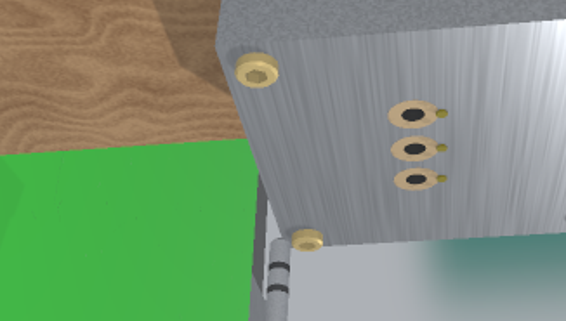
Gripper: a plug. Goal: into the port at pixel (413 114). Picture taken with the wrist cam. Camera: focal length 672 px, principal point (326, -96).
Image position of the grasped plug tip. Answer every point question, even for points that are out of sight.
(280, 241)

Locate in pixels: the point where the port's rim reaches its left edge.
(401, 115)

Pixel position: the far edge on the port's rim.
(412, 121)

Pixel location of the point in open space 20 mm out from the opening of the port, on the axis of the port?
(427, 235)

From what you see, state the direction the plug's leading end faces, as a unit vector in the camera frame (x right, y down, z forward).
[0.00, -0.57, 0.82]

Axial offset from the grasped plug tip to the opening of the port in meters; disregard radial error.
0.0141 m

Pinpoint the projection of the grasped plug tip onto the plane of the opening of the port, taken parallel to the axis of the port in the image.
(283, 162)

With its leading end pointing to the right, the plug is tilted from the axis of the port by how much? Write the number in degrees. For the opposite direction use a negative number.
+0.3

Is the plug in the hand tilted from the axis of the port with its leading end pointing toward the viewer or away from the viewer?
away

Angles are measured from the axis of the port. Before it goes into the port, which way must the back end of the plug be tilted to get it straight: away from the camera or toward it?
The back end must be tilted 5.9° away from the camera.

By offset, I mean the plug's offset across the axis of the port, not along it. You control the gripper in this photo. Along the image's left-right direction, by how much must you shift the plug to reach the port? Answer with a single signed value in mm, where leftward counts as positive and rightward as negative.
-23.0 mm

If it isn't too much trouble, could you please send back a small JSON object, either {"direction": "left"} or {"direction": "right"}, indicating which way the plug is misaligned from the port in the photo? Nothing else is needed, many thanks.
{"direction": "left"}

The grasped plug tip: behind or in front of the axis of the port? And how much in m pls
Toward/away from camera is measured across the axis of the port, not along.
0.0146 m behind

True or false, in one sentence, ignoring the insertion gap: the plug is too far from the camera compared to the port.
True, it is too far from the camera.

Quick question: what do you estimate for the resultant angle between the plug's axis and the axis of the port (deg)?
5.9
